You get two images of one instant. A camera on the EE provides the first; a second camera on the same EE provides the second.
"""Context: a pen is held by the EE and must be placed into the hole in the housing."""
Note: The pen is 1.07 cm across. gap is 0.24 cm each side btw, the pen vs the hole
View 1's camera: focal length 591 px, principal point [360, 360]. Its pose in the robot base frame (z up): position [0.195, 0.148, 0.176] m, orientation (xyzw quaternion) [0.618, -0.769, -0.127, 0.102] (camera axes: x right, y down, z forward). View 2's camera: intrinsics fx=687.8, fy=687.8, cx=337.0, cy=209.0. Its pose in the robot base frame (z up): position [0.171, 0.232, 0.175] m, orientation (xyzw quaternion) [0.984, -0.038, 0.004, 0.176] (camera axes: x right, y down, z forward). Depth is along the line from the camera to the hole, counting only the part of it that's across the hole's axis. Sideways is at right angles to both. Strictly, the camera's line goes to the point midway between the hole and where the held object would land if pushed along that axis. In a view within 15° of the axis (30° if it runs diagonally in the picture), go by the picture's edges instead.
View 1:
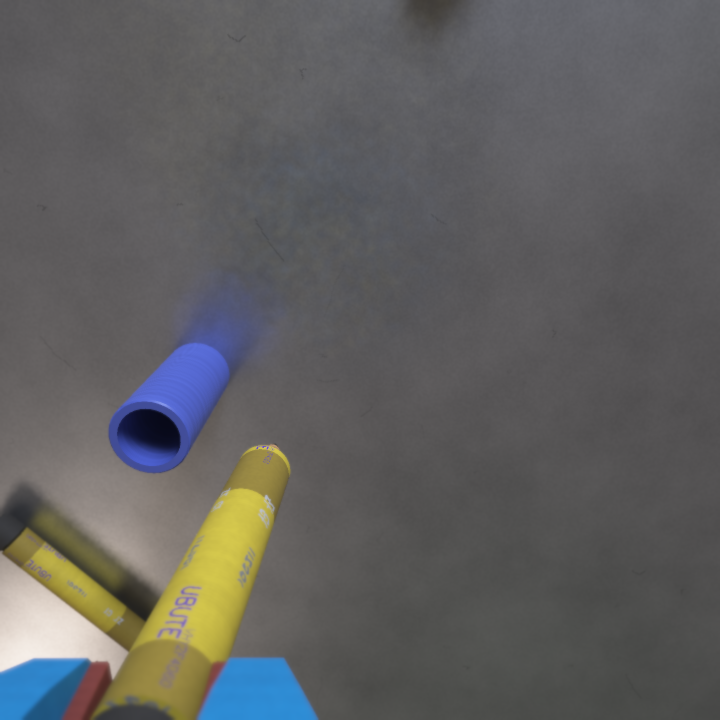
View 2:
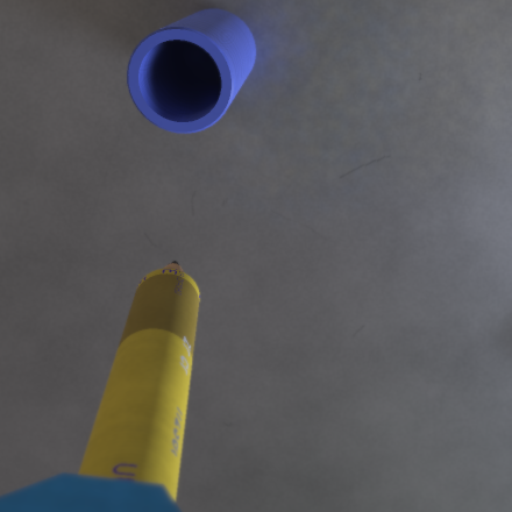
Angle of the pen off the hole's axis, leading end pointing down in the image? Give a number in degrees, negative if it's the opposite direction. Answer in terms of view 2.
0
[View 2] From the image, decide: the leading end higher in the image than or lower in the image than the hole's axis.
lower
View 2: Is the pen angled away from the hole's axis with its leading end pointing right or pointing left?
left
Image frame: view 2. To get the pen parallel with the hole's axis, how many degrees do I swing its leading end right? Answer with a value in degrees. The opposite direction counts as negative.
6
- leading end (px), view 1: [275, 445]
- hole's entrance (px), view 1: [149, 437]
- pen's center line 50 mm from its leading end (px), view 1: [218, 571]
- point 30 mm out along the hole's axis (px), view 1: [97, 506]
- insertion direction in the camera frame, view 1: [0.00, -0.32, 0.95]
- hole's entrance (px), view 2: [180, 81]
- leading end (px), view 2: [175, 263]
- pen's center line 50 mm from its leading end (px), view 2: [138, 433]
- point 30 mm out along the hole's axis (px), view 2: [140, 117]
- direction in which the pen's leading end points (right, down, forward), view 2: [-0.13, -0.34, 0.93]
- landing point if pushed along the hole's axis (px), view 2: [185, 241]
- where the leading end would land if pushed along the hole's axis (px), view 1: [280, 425]
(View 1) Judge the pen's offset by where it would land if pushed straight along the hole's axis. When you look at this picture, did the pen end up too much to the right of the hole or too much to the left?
right
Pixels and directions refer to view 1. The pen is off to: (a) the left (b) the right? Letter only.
b
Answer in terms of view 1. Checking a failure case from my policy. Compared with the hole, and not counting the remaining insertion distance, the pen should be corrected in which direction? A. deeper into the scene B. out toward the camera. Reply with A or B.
A
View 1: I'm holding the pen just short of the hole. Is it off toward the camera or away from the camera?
It's off toward the camera.
